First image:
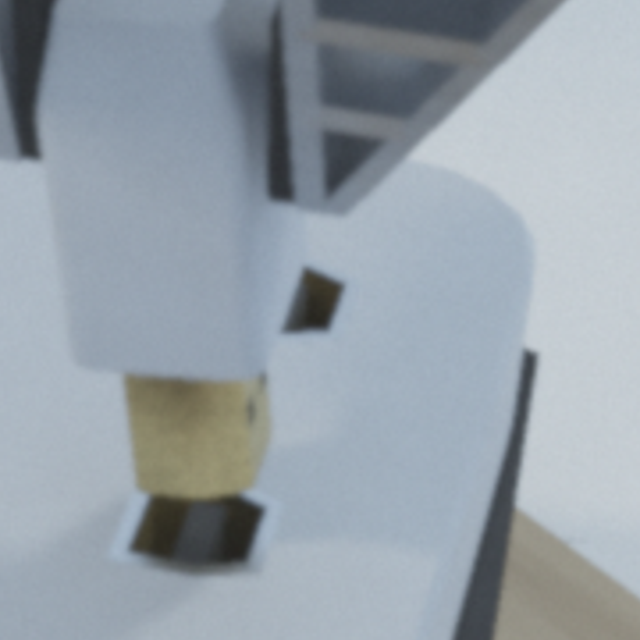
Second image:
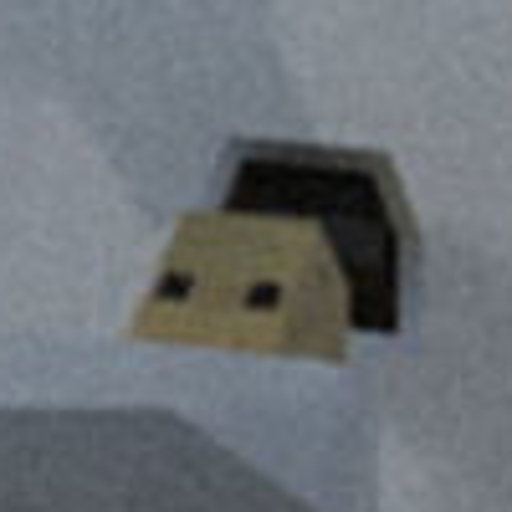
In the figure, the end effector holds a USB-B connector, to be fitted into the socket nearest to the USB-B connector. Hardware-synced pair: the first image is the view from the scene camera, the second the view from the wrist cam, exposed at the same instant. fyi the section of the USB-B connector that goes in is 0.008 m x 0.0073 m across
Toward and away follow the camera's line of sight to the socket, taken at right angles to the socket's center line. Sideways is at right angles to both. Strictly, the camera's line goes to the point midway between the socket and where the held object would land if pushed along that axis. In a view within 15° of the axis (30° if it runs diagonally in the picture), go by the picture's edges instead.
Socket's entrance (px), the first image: (199, 524)
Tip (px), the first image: (207, 460)
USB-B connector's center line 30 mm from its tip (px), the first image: (164, 61)
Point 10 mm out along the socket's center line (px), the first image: (210, 401)
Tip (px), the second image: (254, 286)
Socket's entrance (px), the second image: (306, 245)
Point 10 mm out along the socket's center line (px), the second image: (247, 352)
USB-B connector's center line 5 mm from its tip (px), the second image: (227, 358)
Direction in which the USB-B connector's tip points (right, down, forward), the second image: [0.22, -0.38, 0.90]
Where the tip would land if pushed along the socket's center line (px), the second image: (280, 243)
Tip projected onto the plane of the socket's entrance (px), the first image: (203, 512)
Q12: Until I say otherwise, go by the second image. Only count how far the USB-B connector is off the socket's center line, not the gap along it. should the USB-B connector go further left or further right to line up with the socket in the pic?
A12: further right
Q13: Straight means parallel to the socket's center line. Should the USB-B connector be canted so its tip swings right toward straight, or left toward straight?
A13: Right
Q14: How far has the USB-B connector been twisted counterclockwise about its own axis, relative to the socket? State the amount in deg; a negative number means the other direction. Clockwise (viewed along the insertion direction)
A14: 0
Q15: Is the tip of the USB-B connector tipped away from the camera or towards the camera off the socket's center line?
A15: Towards
